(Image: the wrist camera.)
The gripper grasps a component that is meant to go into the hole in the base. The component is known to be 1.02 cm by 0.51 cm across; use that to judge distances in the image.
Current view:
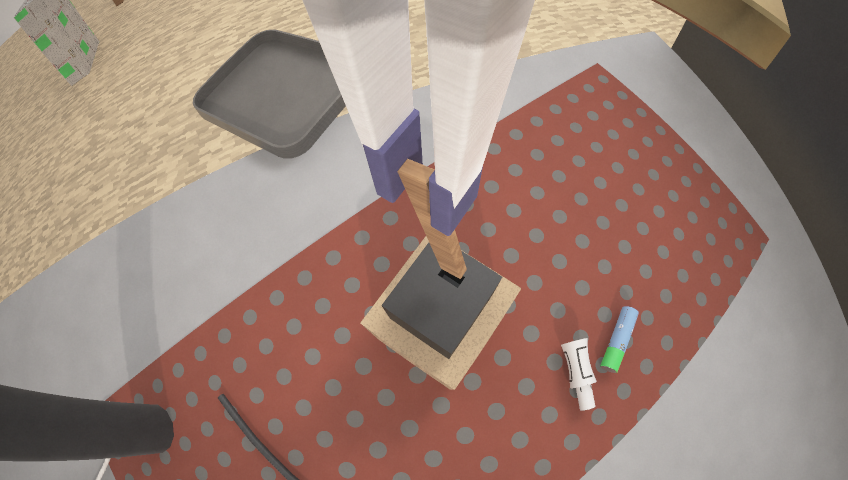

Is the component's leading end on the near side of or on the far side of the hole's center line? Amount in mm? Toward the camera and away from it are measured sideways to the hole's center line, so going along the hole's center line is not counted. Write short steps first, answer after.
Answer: Tip at (453, 269), hole at (451, 276)
Gap along the axis ≈ 16.8 mm
Pushed straight in, it lands at (452, 280)
Its miss has a component of 3.8 px to the near side
Scale that way ≈ 2.01 px/mm
Offset = 3.8 / 2.01 = 1.9 mm
=> Near side, 1.9 mm

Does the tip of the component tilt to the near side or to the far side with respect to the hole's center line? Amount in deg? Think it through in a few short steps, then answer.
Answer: Tip at (453, 269)
50 mm back along its center line: (431, 208)
If it were straight, that would be at (460, 220)
The difference has a component of 10.2 px to the far side
At about 2.83 px/mm, that's 10.2 / 2.83 = 3.6 mm
Its top leans asin(3.6 / 50) = 4° that way, so its tip points to the near side
=> Near side, 4°

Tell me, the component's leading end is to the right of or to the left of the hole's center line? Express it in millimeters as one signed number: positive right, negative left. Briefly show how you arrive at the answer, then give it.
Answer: Tip at (453, 269), hole at (451, 276)
Gap along the axis ≈ 16.8 mm
Pushed straight in, it lands at (452, 280)
Its miss has a component of 1.6 px right
Scale that way ≈ 2.1 px/mm
Offset = 1.6 / 2.1 = 0.8 mm
=> 0.8
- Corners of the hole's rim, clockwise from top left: (445, 264), (465, 277), (457, 288), (437, 274)
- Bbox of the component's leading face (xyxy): [441, 259, 466, 279]
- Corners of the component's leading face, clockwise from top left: (447, 259), (466, 269), (460, 279), (441, 268)
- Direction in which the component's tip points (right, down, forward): [0.21, 0.46, 0.86]
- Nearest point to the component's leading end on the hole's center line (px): (452, 265)
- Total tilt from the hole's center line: 12°
